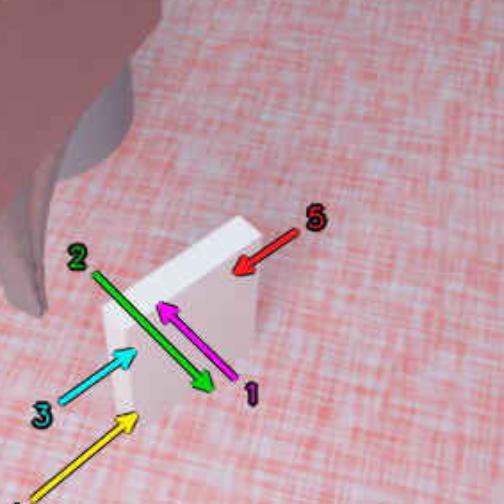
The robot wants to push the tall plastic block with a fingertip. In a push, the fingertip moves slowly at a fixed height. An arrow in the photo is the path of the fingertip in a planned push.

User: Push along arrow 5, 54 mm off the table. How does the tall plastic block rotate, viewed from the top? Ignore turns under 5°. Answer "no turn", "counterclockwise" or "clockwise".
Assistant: no turn
